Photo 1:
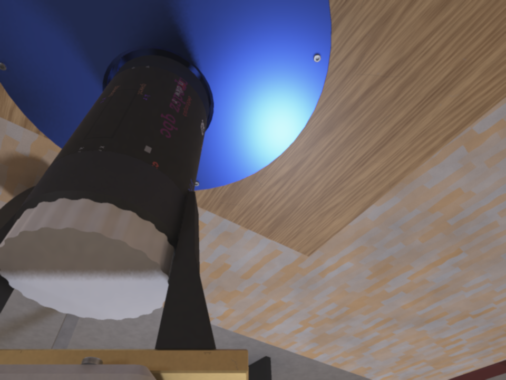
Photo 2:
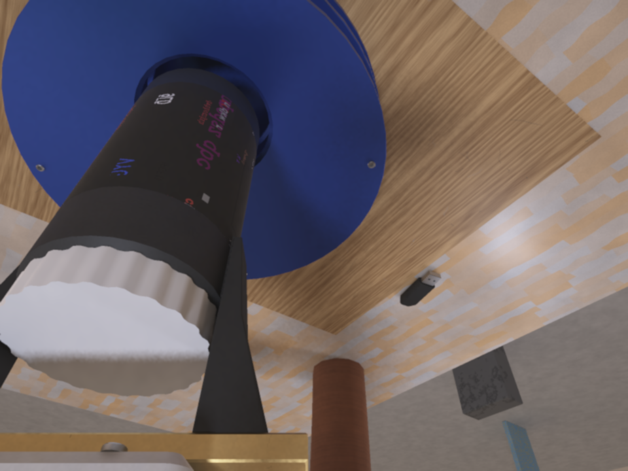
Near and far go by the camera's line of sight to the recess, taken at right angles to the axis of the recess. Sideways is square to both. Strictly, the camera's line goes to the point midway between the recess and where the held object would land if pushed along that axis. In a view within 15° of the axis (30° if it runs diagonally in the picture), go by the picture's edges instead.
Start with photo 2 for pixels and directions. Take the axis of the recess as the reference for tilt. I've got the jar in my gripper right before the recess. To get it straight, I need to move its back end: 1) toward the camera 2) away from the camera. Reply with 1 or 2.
2

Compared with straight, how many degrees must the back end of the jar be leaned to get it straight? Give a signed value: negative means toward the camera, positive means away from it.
+2.1°

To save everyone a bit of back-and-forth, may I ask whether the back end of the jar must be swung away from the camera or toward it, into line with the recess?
Away

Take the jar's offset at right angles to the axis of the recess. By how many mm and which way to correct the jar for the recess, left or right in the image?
1.3 mm right

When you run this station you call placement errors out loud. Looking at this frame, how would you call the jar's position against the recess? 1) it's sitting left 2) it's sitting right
1

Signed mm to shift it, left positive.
-1.3 mm

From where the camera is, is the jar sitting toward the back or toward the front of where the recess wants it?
back

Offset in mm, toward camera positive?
-1.8 mm
